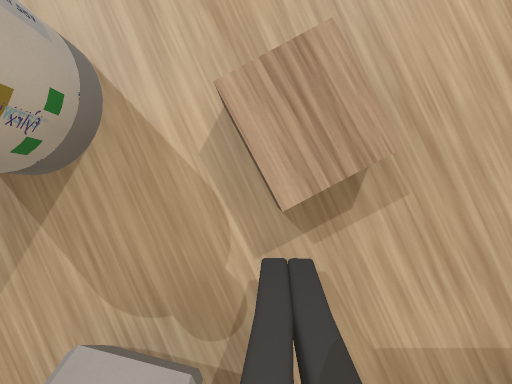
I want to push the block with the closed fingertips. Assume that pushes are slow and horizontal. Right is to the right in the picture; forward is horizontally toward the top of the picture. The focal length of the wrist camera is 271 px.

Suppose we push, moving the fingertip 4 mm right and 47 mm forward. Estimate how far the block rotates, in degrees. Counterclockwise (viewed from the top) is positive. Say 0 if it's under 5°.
-11

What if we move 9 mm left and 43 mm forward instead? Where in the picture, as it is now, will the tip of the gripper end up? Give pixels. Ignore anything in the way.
(262, 160)

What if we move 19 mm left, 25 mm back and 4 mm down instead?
(239, 330)

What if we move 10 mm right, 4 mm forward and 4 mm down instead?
(312, 259)

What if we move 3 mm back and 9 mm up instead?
(289, 284)

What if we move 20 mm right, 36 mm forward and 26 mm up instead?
(362, 172)
